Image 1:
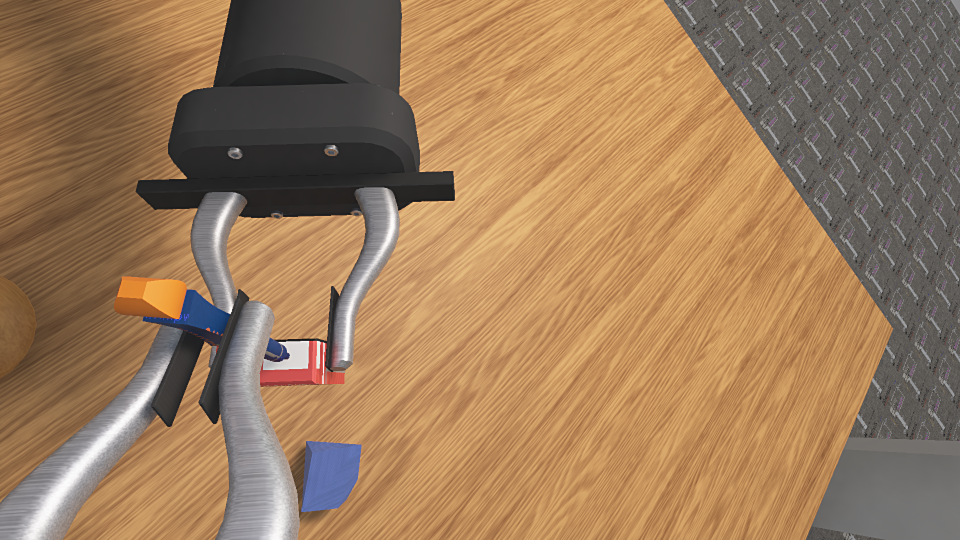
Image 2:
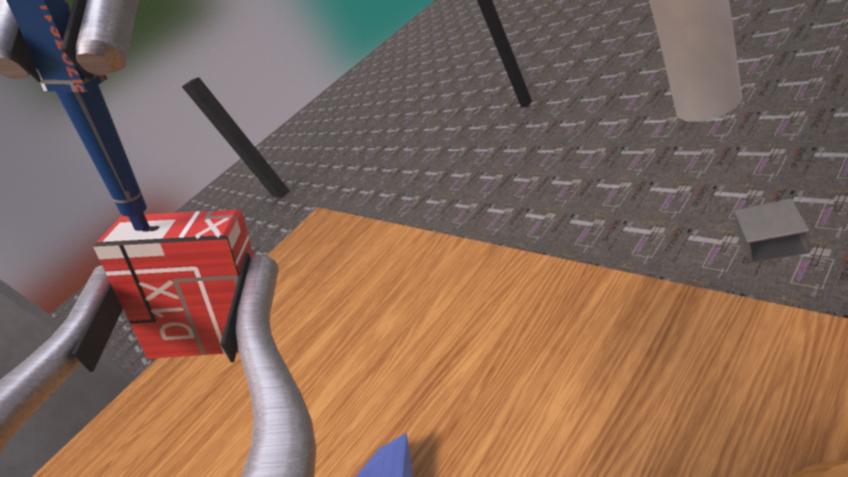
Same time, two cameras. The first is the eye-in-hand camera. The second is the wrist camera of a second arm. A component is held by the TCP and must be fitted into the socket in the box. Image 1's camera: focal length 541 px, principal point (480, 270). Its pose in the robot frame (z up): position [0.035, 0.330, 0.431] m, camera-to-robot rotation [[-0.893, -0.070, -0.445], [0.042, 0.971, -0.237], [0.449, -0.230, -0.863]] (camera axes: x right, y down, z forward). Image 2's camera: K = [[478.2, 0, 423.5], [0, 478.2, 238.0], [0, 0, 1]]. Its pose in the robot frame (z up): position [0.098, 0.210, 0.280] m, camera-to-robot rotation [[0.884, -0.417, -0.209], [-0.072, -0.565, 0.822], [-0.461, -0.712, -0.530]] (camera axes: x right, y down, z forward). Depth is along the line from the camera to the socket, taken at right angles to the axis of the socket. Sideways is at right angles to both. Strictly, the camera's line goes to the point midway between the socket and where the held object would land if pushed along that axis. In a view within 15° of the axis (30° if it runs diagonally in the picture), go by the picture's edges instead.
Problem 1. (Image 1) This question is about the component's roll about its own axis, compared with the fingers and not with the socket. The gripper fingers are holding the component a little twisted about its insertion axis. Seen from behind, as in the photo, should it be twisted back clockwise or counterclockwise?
Counterclockwise

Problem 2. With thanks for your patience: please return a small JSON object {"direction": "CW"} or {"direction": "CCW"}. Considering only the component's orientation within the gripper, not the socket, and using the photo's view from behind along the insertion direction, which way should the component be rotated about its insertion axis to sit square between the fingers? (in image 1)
{"direction": "CCW"}

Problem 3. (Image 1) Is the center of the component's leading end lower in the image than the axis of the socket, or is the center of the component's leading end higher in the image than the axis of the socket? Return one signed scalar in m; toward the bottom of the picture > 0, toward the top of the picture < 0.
-0.0005

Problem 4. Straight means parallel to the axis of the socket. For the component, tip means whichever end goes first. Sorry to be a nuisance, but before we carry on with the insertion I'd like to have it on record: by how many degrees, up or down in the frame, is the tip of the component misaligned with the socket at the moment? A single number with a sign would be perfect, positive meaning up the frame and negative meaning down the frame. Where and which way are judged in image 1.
-6°

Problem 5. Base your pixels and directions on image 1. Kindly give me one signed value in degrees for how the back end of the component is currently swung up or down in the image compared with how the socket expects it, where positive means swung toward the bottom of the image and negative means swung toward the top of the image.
-6°

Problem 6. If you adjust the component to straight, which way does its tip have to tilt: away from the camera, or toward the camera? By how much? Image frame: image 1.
Away from the camera, 2 degrees

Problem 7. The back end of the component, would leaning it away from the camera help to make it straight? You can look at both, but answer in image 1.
No

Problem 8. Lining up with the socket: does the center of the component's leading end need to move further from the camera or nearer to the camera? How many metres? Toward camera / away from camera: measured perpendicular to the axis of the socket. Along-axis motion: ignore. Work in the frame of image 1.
Further, 0.0019 m

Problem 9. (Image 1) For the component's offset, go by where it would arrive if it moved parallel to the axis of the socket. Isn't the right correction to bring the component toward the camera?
No
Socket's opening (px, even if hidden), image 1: (278, 356)
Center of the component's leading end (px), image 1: (284, 356)
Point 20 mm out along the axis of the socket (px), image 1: (252, 353)
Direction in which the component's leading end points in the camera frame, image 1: [0.02, 0.31, 0.95]
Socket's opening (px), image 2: (150, 228)
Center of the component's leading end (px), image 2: (142, 228)
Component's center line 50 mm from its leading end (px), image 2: (42, 11)
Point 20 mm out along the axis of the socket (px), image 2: (121, 153)
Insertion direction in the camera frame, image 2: [0.03, 0.84, 0.54]
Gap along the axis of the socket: 0.0003 m
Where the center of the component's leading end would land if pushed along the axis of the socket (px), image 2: (142, 229)
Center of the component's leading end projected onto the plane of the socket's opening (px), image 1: (284, 356)

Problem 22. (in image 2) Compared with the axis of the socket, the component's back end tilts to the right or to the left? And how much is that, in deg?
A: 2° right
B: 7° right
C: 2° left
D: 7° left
C

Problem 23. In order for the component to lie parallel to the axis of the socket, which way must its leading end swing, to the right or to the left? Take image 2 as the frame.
Left

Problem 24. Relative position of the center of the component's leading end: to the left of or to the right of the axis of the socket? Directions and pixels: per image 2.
Left

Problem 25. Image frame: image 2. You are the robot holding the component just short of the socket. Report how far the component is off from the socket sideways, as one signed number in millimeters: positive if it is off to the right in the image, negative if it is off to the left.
-1.7 mm
